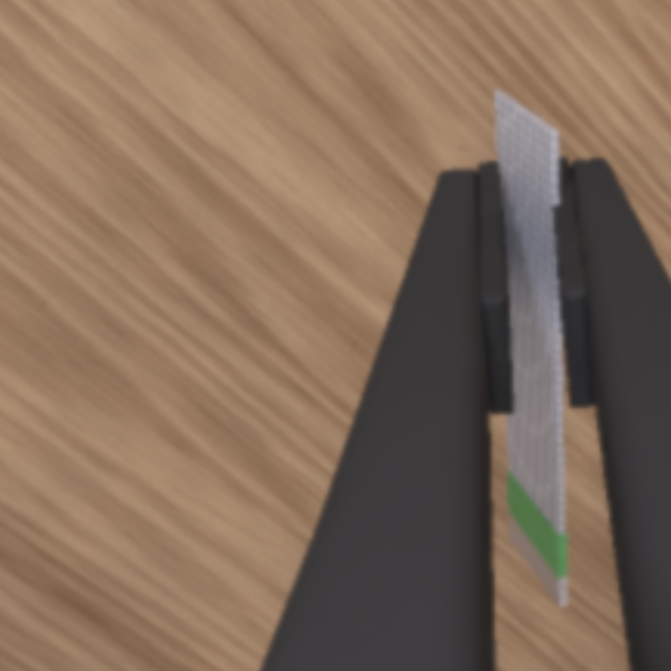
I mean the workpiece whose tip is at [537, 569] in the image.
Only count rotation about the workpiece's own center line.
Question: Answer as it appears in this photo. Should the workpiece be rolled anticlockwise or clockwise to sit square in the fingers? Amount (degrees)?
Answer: Clockwise, 23°
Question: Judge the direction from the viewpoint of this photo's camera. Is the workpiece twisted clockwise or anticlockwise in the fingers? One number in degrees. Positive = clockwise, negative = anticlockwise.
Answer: -23
